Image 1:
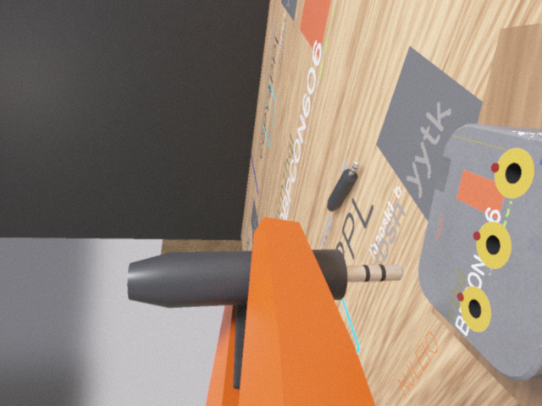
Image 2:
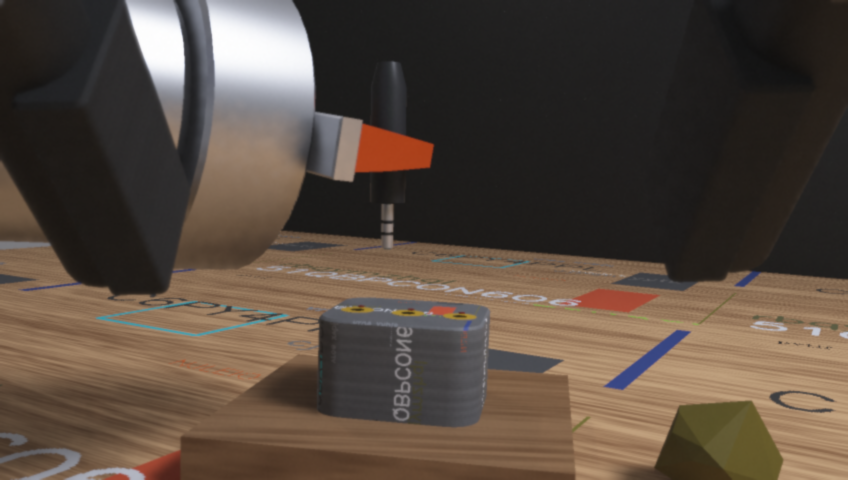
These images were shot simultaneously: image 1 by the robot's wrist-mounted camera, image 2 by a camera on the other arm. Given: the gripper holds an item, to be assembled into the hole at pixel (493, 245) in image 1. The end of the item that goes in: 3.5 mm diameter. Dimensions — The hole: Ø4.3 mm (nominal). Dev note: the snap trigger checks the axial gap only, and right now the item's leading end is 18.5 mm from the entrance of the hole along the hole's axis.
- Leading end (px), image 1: (400, 272)
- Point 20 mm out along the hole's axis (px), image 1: (405, 243)
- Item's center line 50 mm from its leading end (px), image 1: (155, 280)
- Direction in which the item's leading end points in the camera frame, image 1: [0.98, 0.00, 0.20]
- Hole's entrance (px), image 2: (408, 313)
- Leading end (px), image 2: (387, 249)
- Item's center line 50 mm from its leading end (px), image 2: (388, 78)
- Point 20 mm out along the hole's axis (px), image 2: (410, 245)
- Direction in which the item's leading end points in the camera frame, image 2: [-0.01, 0.99, 0.11]
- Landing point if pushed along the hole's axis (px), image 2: (385, 310)
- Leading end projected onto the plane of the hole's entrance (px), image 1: (478, 272)
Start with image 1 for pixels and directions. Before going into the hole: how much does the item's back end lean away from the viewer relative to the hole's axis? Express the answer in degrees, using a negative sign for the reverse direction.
-1
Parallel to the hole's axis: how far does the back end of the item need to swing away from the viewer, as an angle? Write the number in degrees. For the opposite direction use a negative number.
1
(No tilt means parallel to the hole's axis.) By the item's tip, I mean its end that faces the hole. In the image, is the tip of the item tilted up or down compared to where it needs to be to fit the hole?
up
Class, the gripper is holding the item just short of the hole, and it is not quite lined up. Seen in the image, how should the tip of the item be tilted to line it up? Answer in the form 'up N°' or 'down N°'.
down 2°
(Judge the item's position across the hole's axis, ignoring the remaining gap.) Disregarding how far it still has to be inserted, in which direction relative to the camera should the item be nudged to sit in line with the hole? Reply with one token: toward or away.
toward
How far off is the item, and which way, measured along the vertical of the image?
5.8 mm toward the bottom
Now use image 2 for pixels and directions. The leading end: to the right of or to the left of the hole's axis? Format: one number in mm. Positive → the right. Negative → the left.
-6.9
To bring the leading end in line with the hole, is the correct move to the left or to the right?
Right
